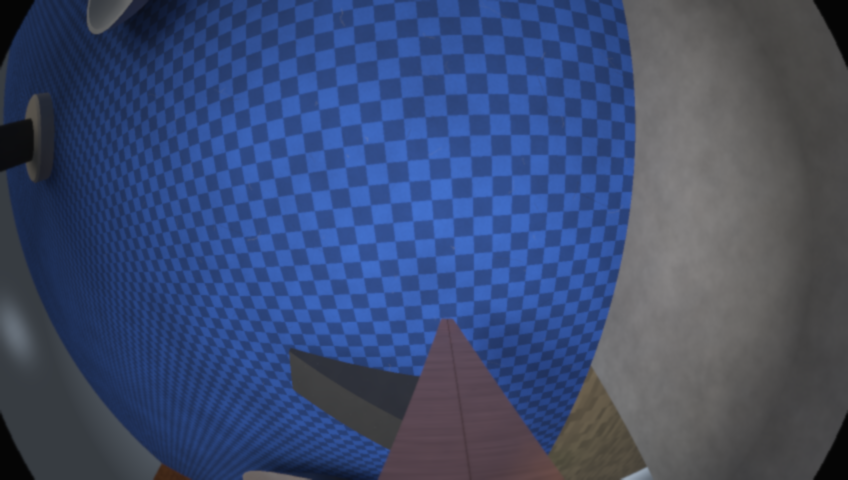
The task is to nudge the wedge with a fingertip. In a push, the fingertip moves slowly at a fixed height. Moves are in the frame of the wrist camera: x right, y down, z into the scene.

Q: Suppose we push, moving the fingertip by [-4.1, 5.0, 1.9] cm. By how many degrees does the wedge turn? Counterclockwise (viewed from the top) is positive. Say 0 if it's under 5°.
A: 12

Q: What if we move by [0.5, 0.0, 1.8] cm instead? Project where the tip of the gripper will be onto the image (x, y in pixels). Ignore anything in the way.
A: [453, 313]

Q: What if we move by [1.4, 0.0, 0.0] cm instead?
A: [481, 324]

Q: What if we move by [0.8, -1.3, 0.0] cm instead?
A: [466, 292]
